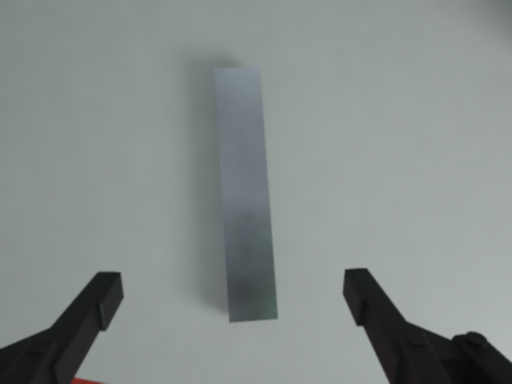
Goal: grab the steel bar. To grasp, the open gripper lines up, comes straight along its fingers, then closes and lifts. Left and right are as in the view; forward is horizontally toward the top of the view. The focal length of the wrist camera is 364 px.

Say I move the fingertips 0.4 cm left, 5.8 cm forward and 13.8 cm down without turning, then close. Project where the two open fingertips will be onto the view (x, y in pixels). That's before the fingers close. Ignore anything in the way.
(182, 177) and (285, 176)

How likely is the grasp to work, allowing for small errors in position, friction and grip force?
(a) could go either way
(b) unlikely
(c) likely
c
